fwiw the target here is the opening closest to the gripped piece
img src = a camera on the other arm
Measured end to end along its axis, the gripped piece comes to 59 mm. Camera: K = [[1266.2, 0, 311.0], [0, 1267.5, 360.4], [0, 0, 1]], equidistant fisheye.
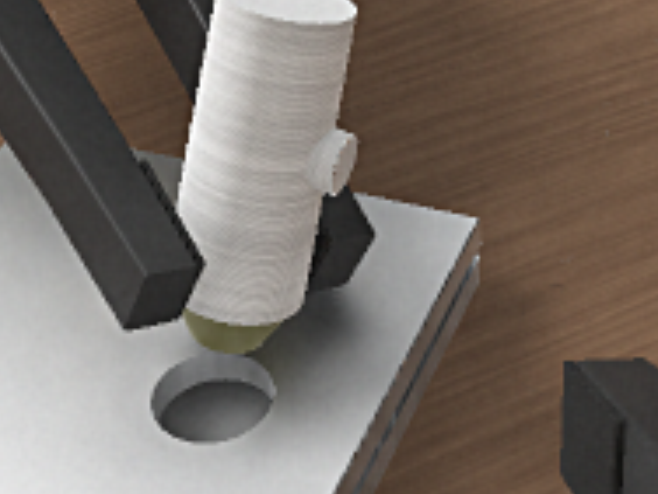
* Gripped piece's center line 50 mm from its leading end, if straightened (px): (181, 79)
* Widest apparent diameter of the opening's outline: 124 px
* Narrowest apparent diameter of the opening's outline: 89 px
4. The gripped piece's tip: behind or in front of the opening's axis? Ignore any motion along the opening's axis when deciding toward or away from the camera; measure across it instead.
Behind
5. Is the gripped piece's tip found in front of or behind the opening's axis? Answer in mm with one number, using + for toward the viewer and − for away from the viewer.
-12.0
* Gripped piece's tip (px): (226, 331)
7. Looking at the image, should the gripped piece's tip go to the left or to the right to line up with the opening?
Left
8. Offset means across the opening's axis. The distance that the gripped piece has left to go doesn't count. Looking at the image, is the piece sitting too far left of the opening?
No
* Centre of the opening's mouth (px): (212, 396)
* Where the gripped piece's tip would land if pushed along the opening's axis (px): (227, 341)
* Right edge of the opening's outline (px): (273, 384)
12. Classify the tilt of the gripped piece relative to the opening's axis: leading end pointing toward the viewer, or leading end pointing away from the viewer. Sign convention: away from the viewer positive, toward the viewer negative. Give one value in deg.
-8
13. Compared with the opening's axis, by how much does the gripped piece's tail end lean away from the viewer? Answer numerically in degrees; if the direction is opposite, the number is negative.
8
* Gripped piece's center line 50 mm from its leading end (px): (276, 53)
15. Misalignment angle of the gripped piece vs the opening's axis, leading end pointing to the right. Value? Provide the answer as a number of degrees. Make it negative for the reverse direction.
-17
